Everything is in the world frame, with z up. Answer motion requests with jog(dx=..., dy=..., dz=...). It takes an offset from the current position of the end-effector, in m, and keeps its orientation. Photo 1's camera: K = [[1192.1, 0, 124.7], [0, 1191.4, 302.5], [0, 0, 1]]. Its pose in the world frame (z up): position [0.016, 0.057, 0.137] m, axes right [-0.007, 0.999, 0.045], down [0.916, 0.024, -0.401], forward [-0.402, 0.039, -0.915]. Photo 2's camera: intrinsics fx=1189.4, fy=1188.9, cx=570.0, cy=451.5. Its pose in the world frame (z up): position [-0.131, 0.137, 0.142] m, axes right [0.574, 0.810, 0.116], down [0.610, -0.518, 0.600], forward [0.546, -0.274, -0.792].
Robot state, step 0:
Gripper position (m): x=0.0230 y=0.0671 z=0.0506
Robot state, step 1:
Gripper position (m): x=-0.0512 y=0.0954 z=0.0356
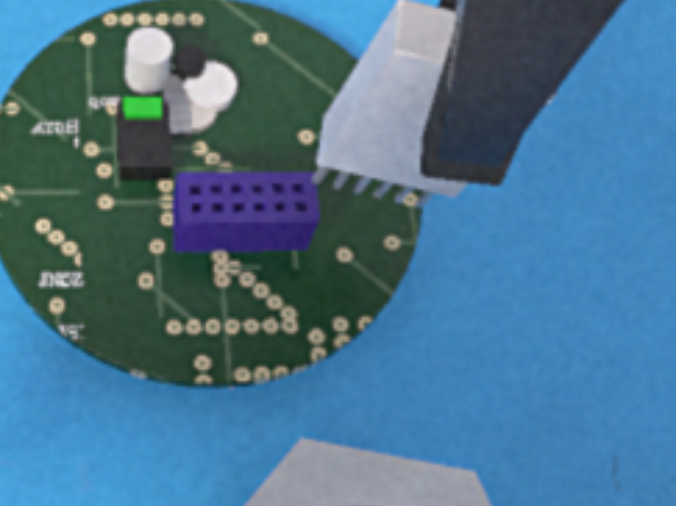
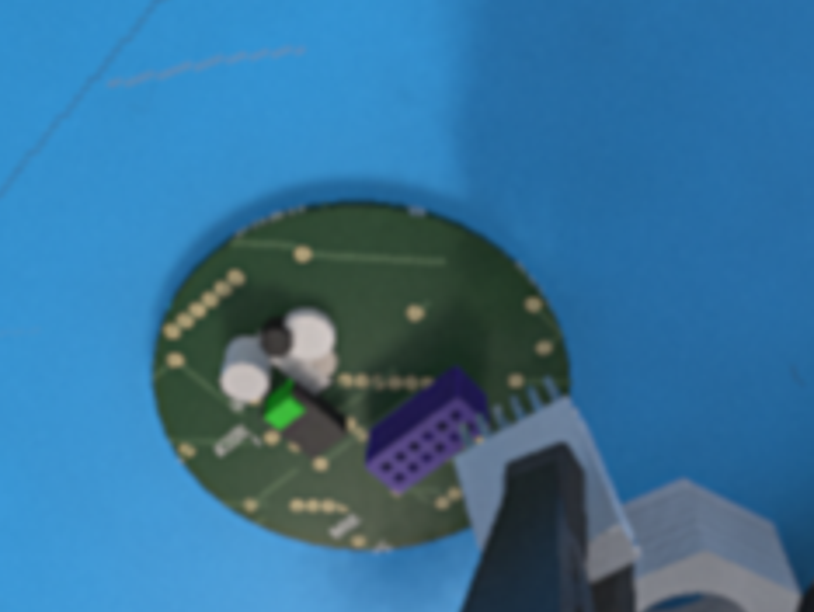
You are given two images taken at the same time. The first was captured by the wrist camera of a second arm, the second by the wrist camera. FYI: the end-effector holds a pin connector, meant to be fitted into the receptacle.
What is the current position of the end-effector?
x=-0.0512 y=0.0954 z=0.0356

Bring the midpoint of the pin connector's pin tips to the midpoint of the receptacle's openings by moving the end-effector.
jog(dx=0.0002, dy=-0.0139, dz=-0.0040)

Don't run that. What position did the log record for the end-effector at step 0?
x=0.0230 y=0.0671 z=0.0506
